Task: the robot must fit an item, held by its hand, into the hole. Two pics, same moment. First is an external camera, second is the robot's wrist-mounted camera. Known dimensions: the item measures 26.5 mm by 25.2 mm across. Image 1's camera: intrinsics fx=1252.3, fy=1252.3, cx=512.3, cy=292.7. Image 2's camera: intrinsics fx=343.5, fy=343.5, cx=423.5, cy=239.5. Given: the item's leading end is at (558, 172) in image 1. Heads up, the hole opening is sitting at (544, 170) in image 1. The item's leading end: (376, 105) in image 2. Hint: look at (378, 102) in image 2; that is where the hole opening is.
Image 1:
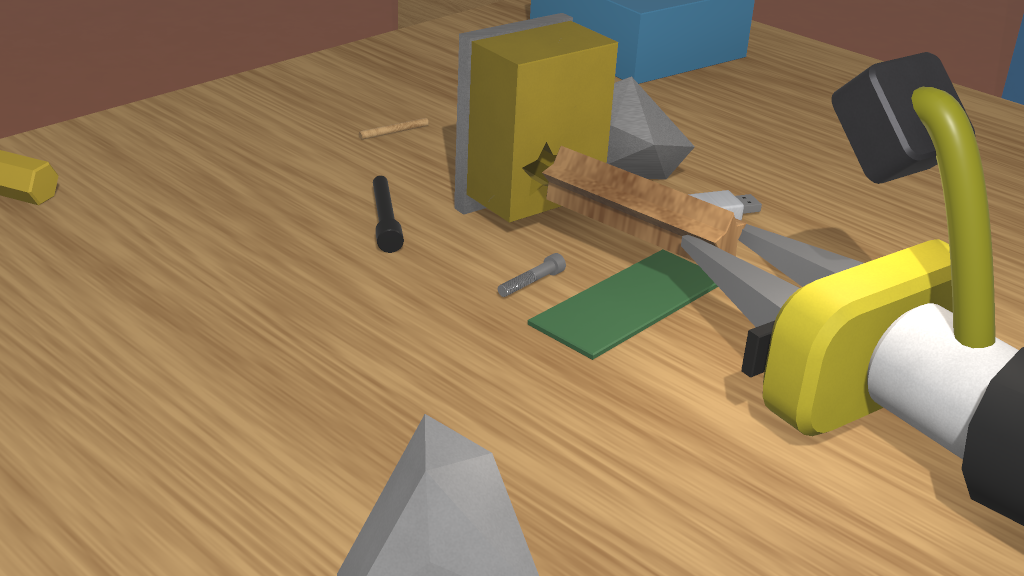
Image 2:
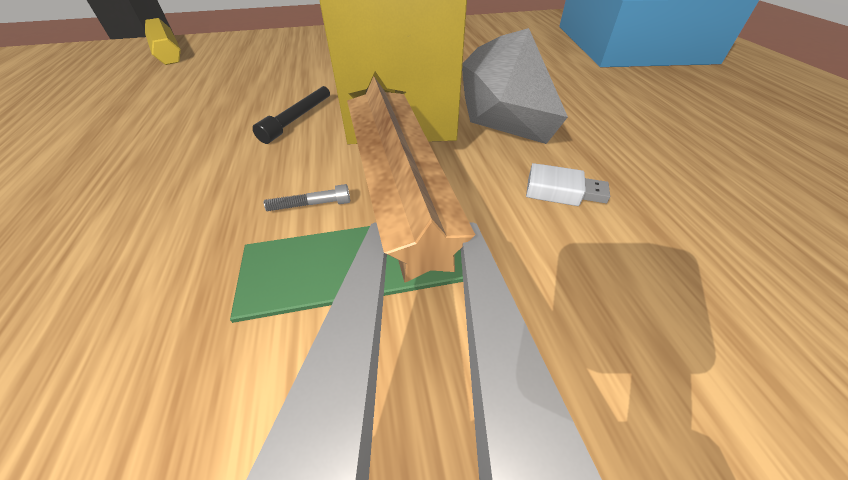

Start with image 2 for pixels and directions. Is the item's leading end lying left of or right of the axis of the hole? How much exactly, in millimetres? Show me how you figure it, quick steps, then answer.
Tip at (376, 105), hole at (378, 102)
Gap along the axis ≈ 10.1 mm
Pushed straight in, it lands at (377, 96)
Its miss has a component of 1.3 px left
Scale that way ≈ 2.06 px/mm
Offset = 1.3 / 2.06 = 0.6 mm
Answer: Left, 0.6 mm
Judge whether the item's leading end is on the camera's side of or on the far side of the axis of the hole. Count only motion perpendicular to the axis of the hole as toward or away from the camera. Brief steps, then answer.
Image 2: tip at (376, 105), hole at (378, 102)
Image 1: tip at (558, 172), hole at (544, 170)
Let g be the gap along the axis, d the offset away from image 2's camera, and s the offset to the right in image 2
s ≈ -0.6 mm
In image 2 it looks 1.8 mm out along the axis: 0.43 g + 0.9 d = 1.8
In image 1 it looks 6.1 mm out along the axis: 0.72 g + 0.29 d + 0.63 s = 6.1
Solving: g = 10.1 mm, d = -2.8 mm
Answer: Camera's side
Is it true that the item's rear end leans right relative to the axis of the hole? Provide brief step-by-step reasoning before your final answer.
Tip at (376, 105)
50 mm back along its center line: (398, 165)
If it were straight, that would be at (370, 168)
The difference has a component of 27.4 px right
At about 2.71 px/mm, that's 27.4 / 2.71 = 10.1 mm
Its rear end leans asin(10.1 / 50) = 12° that way, so its tip points left
Answer: Yes
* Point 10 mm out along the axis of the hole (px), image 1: (557, 177)
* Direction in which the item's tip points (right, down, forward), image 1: [-0.76, -0.36, 0.54]
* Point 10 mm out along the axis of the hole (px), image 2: (377, 111)
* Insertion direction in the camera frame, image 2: [-0.05, -0.73, 0.68]
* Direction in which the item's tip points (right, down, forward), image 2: [-0.25, -0.71, 0.66]
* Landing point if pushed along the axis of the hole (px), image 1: (544, 164)
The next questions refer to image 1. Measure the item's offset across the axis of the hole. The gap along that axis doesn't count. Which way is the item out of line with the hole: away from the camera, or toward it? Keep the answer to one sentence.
It is out of line toward the camera.
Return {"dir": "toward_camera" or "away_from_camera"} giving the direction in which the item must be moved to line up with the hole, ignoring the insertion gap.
{"dir": "away_from_camera"}
